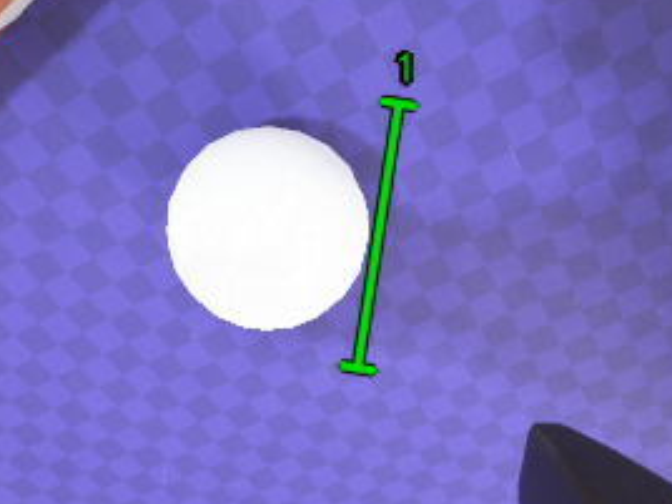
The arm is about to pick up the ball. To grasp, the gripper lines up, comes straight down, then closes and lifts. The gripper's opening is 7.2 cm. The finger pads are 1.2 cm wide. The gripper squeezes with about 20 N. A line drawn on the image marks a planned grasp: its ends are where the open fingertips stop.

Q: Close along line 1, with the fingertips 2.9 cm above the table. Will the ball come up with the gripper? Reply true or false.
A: false
